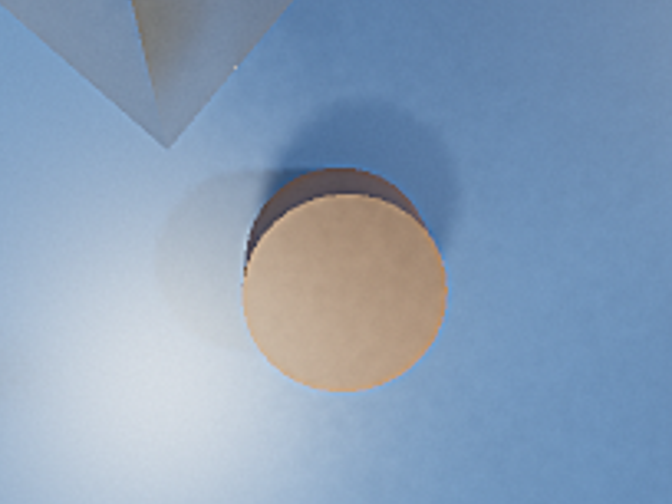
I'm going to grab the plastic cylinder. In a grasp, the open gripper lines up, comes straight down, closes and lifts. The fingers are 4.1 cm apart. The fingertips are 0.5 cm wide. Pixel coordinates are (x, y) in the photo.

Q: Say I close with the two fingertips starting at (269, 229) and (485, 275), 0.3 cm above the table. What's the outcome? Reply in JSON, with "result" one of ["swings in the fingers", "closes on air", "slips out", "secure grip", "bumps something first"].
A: {"result": "bumps something first"}
